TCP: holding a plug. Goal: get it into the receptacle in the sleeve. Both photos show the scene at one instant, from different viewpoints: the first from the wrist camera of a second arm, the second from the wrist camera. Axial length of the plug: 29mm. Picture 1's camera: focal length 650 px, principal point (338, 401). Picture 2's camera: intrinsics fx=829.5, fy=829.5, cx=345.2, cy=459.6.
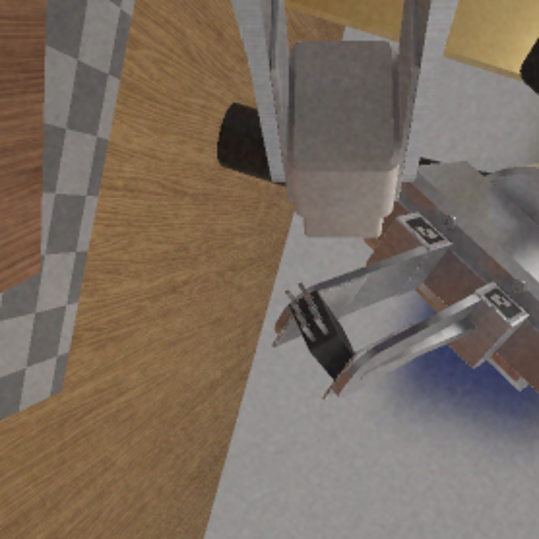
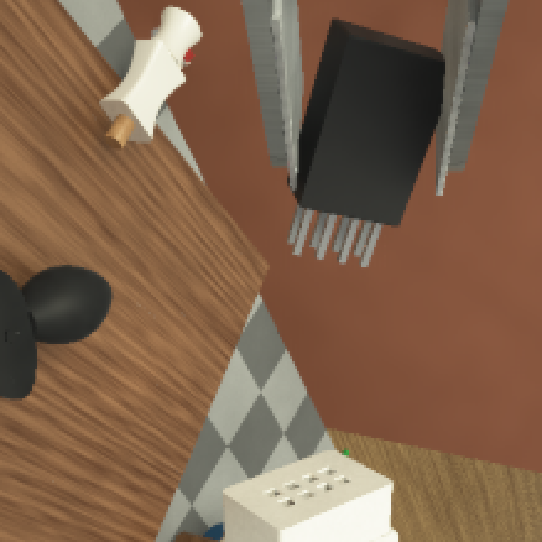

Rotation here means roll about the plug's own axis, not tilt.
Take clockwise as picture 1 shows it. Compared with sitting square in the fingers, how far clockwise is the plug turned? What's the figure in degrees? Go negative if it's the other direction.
18

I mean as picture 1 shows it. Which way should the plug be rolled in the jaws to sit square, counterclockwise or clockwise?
Counterclockwise

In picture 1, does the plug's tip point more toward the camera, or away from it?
Toward
